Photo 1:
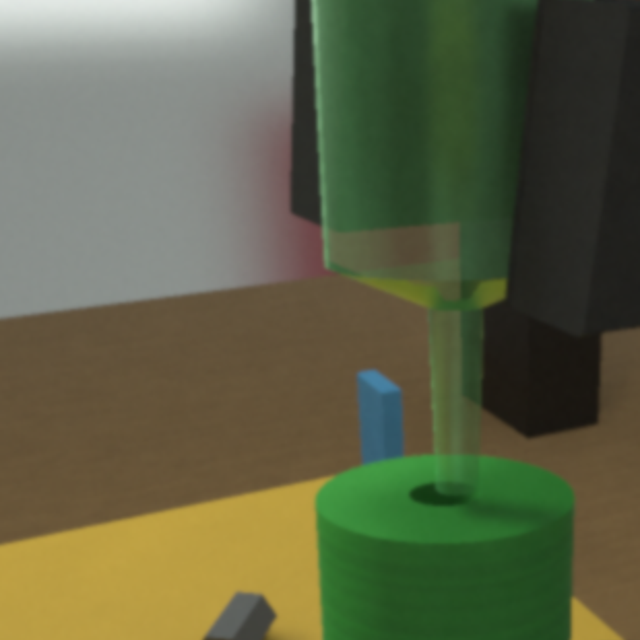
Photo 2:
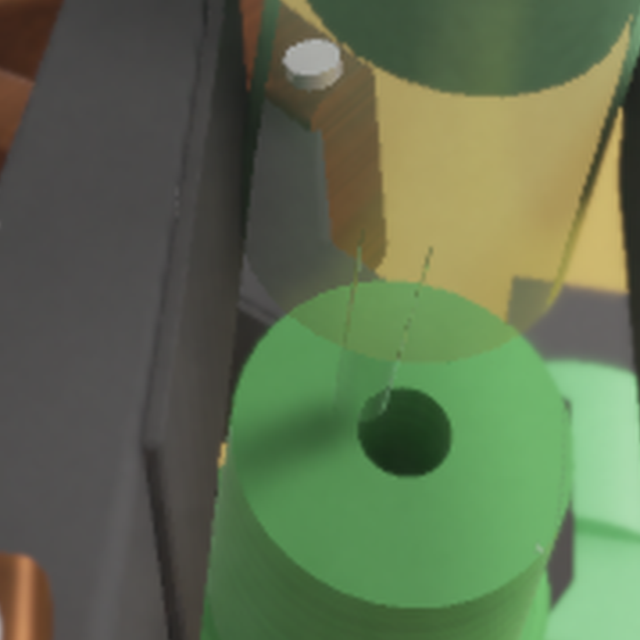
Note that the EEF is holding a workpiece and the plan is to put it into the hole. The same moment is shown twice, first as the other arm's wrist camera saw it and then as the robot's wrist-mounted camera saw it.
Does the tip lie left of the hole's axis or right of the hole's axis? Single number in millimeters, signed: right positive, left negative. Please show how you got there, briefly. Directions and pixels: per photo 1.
Tip at (457,488), hole at (444,493)
Gap along the axis ≈ 1.4 mm
Pushed straight in, it lands at (457,506)
Its miss has a component of 13.2 px right
Scale that way ≈ 13.78 px/mm
Offset = 13.2 / 13.78 = 1.0 mm
Answer: 1.0

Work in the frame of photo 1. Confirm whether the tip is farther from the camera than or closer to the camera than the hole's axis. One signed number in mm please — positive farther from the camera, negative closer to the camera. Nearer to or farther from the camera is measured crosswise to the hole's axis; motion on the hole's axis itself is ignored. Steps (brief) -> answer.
Photo 1: tip at (457,488), hole at (444,493)
Photo 2: tip at (360,396), hole at (404,431)
Let g be the gap along the axis, d the offset away from photo 1's camera, and s the offset to the right in photo 1
s ≈ 1.0 mm
In photo 1 it looks 0.4 mm out along the axis: 0.94 g + 0.34 d = 0.4
In photo 2 it looks -2.8 mm across the axis (right is positive): 0.9 d - 0.43 s = -2.8
Solving: g = 1.4 mm, d = -2.6 mm
Answer: -2.6
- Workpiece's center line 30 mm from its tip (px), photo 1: (452,36)
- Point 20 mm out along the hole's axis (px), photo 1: (440,218)
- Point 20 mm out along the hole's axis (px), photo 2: (467,194)
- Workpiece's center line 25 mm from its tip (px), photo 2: (434,85)
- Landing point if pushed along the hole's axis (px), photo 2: (356,411)
